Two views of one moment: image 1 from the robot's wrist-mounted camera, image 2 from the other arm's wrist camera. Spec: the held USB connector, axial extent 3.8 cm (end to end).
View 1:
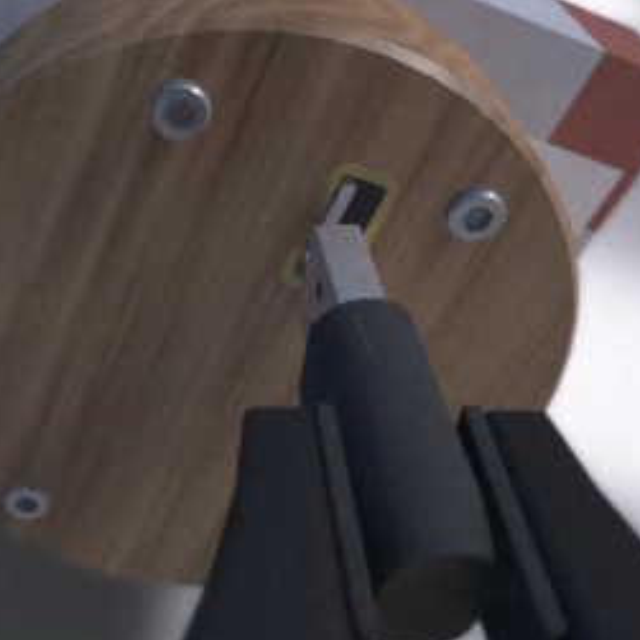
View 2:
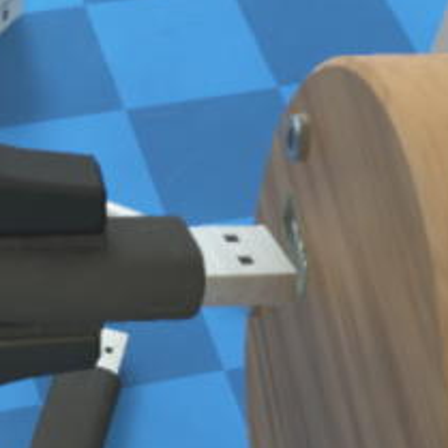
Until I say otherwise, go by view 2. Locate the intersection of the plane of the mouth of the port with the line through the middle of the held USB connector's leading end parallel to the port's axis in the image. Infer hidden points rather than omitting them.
[299, 263]

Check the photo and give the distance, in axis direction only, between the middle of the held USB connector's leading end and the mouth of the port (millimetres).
2.7 mm

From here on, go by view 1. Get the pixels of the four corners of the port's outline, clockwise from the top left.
[344, 172], [388, 188], [332, 289], [290, 275]

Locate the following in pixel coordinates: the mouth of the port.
[337, 233]

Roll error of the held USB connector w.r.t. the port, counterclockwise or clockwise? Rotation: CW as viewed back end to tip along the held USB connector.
Counterclockwise

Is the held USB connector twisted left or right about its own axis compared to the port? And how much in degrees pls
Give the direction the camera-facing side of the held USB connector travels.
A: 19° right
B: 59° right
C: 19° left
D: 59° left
C

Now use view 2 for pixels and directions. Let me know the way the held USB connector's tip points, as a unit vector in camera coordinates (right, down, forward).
[0.97, -0.06, 0.22]

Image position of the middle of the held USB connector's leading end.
[278, 264]

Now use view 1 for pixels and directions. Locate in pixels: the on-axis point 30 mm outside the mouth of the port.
[391, 433]

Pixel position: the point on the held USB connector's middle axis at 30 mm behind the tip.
[403, 518]

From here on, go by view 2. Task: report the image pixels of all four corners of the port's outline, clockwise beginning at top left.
[290, 194], [308, 269], [299, 294], [282, 220]

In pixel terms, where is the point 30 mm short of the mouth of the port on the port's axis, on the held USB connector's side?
[56, 252]

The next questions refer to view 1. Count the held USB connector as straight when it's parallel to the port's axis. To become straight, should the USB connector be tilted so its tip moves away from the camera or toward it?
It should be tilted so its tip moves away from the camera.

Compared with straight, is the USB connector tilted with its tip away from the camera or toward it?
It's tilted with its tip toward the camera.

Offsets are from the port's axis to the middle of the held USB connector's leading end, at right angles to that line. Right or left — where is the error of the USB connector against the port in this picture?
Left

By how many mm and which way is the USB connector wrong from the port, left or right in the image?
1.9 mm left

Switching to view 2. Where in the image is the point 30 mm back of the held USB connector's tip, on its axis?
[41, 270]

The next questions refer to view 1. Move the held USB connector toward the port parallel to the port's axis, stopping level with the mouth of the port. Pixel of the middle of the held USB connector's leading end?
[323, 258]

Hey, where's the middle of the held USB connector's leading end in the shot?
[327, 272]

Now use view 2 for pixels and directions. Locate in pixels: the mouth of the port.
[295, 244]

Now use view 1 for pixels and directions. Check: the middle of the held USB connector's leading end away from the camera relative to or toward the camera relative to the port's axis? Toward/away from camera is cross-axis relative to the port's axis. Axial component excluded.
Away

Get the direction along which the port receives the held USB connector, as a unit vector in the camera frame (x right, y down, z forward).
[0.01, -0.63, 0.78]

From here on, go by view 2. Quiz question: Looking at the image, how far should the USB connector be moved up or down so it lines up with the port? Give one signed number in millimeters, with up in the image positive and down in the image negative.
+2.4 mm

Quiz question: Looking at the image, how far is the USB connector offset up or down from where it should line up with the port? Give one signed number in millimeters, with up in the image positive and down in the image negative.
-2.4 mm

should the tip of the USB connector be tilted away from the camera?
no

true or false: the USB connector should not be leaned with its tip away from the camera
true
